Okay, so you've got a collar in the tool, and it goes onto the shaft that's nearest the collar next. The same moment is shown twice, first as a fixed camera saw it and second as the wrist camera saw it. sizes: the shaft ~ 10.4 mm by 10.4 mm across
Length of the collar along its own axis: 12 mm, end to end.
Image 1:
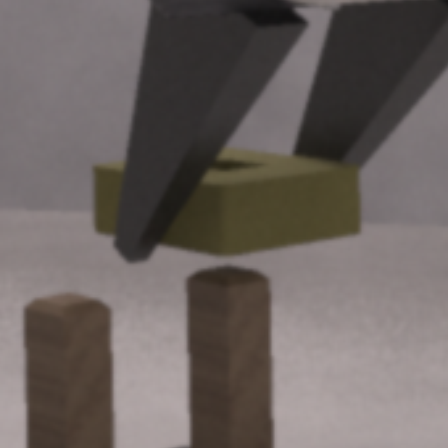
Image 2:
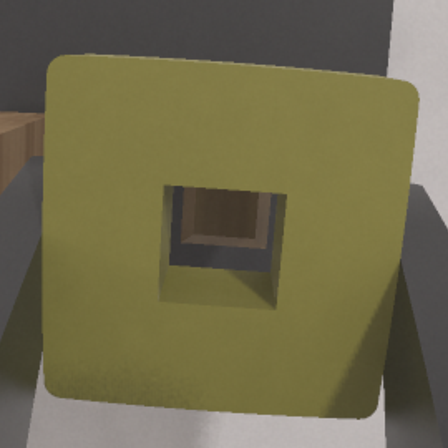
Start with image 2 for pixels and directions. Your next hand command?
It's lined up and straight, so guide it straight on.
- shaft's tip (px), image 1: [227, 270]
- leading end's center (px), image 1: [226, 233]
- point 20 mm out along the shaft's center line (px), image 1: [225, 157]
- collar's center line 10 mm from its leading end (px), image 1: [224, 176]
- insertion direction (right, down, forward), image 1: [0.03, 1.00, 0.03]
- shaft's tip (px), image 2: [226, 206]
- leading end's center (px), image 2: [223, 219]
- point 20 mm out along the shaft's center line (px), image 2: [223, 253]
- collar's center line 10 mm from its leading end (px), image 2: [221, 243]
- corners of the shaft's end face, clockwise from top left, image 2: [197, 173], [260, 178], [255, 238], [193, 234]
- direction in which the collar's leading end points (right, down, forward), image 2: [-0.01, -0.25, 0.97]
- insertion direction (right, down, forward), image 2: [-0.01, -0.25, 0.97]
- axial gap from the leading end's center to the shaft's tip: 6.6 mm
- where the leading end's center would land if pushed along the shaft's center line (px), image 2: [224, 206]
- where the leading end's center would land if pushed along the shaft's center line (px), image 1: [227, 270]
